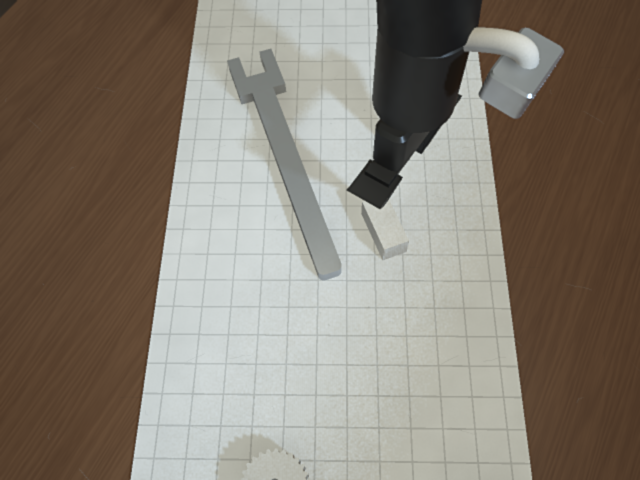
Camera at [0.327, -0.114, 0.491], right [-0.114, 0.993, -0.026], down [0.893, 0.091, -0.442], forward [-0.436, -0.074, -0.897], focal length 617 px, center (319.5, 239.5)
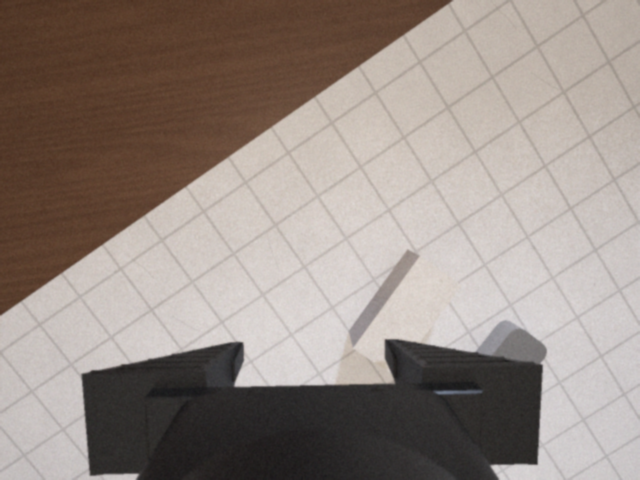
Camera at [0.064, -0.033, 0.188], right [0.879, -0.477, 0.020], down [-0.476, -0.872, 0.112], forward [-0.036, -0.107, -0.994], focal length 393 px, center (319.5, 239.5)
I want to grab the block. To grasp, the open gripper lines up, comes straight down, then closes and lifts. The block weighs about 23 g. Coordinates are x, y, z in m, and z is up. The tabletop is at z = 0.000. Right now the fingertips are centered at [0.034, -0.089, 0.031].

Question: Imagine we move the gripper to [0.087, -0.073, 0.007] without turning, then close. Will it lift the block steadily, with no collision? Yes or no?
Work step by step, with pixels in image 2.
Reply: Open fingertips: [335, 248] and [458, 246]
Their height above the table: 0.007 m
Way in: clear.
The fingers overlap it by 0.016 m from their tips.
They meet a corner or a slope.
That's too steep for friction to hold.
Answer: No

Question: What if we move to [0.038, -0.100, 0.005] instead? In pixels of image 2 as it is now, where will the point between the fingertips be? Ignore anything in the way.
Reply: [331, 343]
